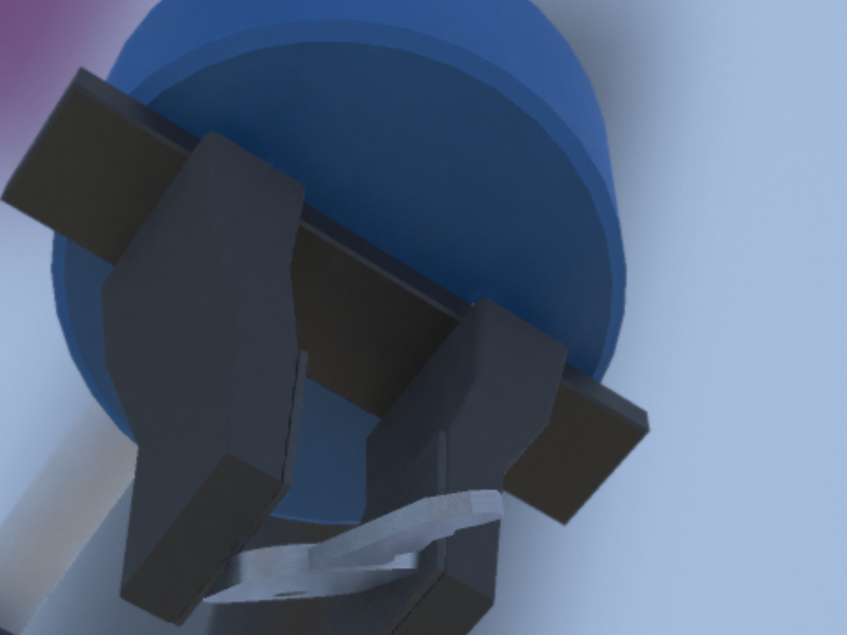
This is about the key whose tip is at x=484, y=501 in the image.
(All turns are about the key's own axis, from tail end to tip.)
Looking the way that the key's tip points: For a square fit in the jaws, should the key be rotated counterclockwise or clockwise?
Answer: Counterclockwise

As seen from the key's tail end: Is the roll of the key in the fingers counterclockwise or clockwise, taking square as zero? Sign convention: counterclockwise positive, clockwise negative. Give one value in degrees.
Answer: -30

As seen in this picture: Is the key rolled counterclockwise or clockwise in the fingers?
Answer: Counterclockwise
